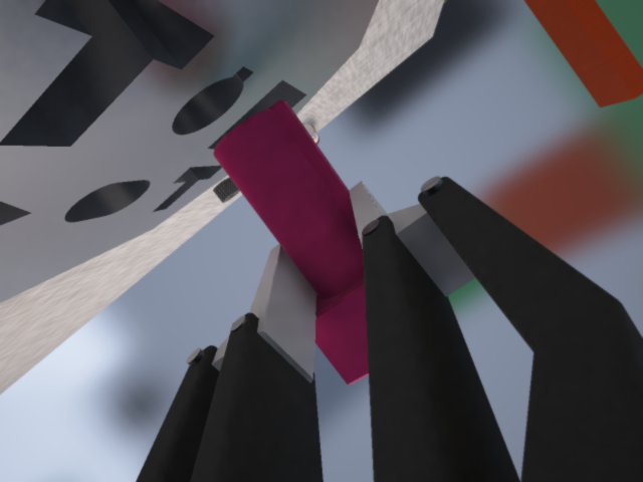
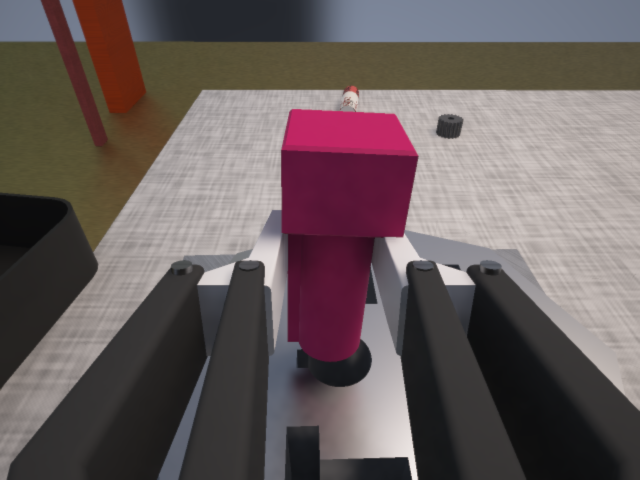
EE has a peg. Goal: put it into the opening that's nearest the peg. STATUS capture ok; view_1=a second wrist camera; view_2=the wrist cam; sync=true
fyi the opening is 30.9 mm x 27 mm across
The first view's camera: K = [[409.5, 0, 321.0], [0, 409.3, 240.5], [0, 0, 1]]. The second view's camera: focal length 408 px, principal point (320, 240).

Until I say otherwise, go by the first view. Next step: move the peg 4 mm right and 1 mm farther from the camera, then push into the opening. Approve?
No. That move goes the wrong way. Swing the peg's back end 6° closer to the camera, pivoting on its tip. Move the peg 4 mm left and 1 mm farther from the camera. Then slide it straight in.
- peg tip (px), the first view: (242, 130)
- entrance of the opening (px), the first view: (208, 107)
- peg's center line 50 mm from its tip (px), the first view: (334, 256)
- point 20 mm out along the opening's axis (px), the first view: (247, 158)
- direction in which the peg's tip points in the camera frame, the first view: [-0.58, -0.80, -0.16]
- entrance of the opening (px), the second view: (338, 357)
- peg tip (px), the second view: (328, 339)
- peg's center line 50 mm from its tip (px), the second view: (337, 231)
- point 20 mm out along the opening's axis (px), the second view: (340, 326)
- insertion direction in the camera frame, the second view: [0.00, 0.78, 0.63]
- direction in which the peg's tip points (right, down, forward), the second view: [-0.05, 0.84, 0.55]
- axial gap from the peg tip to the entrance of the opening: 12 mm
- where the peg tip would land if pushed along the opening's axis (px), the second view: (328, 358)
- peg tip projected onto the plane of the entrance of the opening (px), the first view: (218, 97)

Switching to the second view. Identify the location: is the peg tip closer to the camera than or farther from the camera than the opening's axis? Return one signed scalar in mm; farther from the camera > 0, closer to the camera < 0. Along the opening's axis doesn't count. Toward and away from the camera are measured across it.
-1

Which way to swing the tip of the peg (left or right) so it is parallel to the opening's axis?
right

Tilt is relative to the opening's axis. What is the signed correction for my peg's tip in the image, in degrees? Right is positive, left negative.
2°
